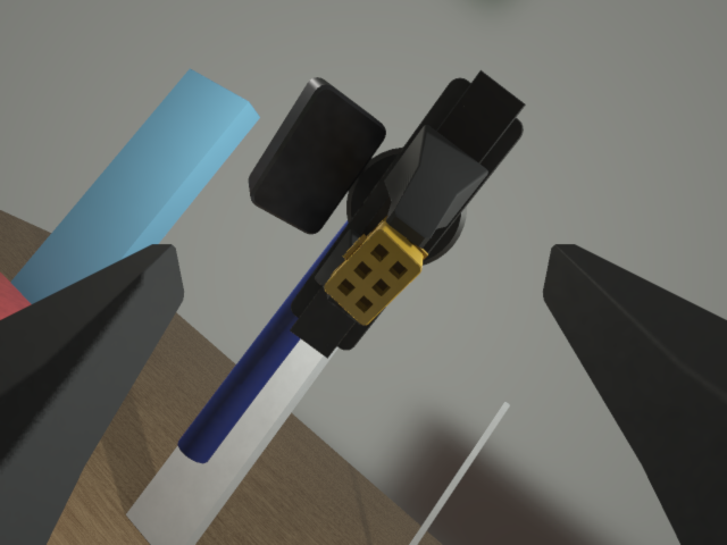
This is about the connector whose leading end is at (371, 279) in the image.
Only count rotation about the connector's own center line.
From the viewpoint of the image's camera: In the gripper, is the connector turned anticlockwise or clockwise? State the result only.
Clockwise
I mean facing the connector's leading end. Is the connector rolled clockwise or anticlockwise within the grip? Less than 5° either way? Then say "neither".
Clockwise
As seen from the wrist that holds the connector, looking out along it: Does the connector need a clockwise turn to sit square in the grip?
Yes
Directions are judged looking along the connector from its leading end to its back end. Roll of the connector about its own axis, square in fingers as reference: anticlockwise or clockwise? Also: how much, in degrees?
Clockwise, 7°
